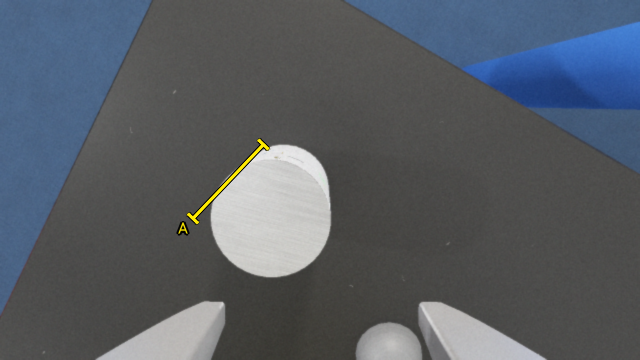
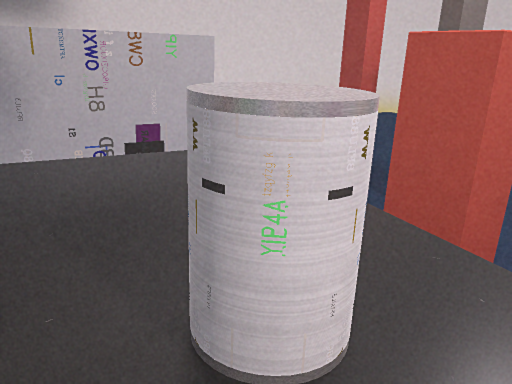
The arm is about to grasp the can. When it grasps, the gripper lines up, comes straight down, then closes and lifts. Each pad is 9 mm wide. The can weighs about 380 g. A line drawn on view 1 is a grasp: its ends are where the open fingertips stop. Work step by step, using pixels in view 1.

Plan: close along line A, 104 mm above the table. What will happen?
Open fingertips: (192, 218) and (263, 144)
Way in: clear.
The fingers overlap it by 6 mm from their tips.
They meet a corner or a slope.
That's too steep for friction to hold.
Answer: It slips out as the fingers close.
